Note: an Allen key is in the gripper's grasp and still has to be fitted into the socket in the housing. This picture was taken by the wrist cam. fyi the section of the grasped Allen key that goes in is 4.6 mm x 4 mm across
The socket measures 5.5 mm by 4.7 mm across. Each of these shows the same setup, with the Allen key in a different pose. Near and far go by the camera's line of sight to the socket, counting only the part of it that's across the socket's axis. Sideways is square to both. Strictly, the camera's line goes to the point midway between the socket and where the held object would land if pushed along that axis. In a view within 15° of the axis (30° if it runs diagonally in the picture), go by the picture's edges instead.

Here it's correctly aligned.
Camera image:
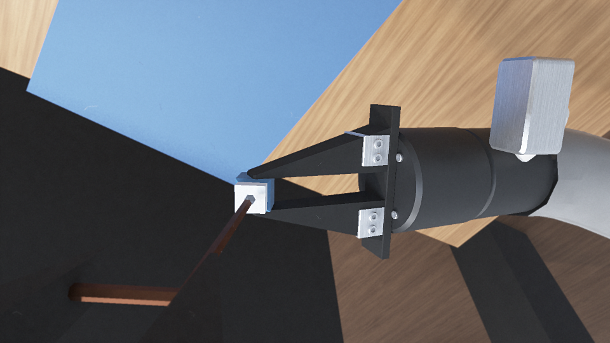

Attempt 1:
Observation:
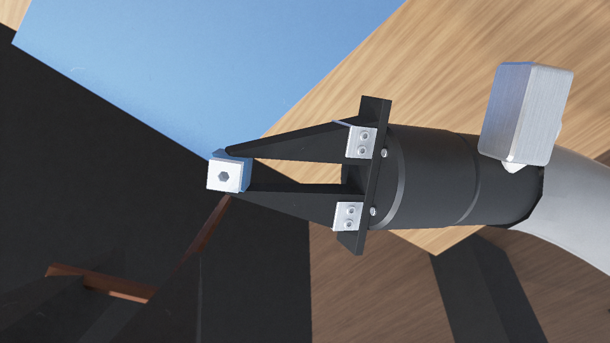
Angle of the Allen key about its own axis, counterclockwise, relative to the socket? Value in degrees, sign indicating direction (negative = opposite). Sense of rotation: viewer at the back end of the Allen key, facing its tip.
-7.1

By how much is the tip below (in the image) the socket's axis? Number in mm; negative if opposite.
11

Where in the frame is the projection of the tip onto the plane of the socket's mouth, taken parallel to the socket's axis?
(227, 198)

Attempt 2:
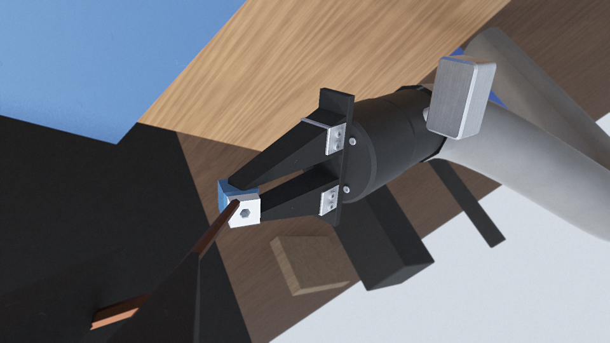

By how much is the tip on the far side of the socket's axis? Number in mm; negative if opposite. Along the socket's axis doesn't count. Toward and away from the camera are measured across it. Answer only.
-9

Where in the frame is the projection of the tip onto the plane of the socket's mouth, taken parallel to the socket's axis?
(235, 201)

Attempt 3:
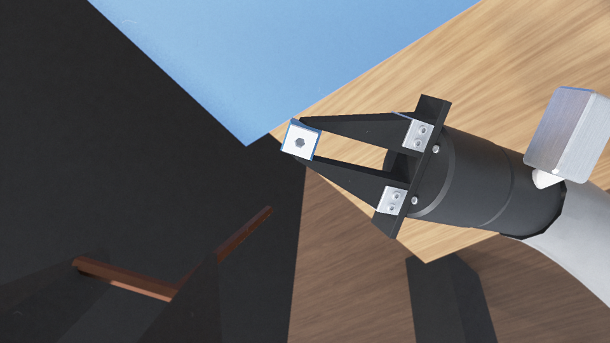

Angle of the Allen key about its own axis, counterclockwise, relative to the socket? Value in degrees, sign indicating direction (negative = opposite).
7.2

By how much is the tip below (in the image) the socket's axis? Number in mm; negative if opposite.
29

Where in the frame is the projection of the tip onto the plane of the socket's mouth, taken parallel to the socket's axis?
(275, 196)

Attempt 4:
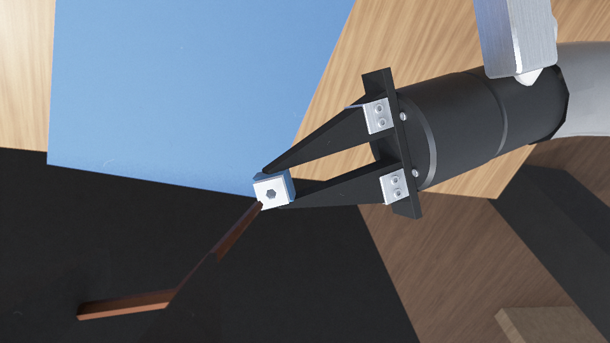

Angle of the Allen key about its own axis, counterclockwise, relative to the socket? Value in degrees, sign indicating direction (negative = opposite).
-2.3

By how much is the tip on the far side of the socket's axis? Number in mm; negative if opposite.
4

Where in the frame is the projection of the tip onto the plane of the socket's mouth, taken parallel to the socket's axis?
(263, 197)

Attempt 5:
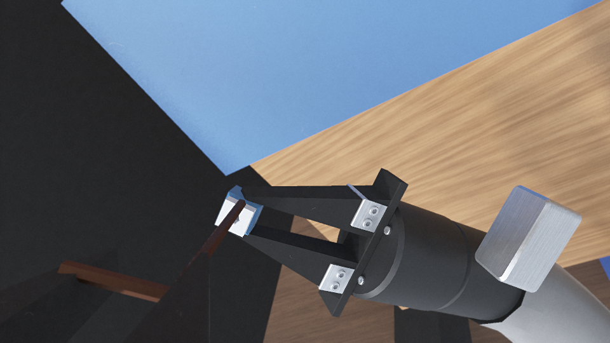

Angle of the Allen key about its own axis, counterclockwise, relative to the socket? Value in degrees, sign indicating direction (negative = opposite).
10.0

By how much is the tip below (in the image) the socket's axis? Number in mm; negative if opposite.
-8

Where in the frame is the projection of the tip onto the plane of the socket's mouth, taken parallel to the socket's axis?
(242, 201)
